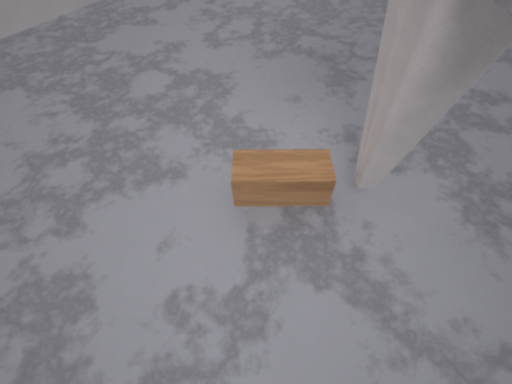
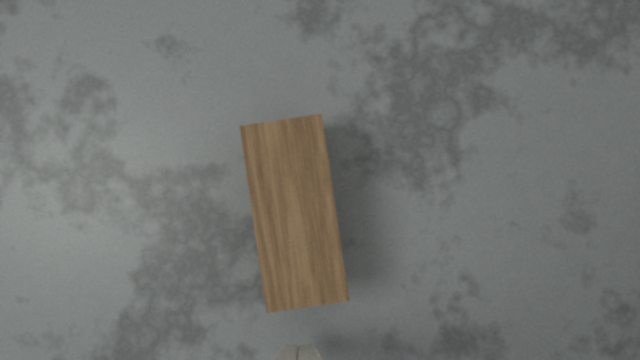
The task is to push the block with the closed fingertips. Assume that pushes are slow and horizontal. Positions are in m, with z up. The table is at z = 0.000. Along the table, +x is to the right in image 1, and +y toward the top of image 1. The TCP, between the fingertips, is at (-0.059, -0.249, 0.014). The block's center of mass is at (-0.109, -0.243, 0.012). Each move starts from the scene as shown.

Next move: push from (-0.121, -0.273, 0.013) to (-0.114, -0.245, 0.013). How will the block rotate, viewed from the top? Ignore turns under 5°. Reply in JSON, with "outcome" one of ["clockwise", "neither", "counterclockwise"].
{"outcome": "clockwise"}

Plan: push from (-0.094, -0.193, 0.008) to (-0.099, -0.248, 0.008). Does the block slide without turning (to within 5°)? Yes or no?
No

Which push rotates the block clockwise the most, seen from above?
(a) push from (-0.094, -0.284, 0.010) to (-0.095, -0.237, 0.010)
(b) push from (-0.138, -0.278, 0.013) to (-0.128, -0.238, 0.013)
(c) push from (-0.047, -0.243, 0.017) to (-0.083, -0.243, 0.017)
(b)

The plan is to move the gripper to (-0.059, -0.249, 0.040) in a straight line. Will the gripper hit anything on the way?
No.

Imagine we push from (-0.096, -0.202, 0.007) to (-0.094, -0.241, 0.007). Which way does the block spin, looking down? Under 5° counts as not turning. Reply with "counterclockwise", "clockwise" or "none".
clockwise

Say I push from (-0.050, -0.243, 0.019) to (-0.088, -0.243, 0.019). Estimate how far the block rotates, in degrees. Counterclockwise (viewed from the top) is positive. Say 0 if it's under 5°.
0
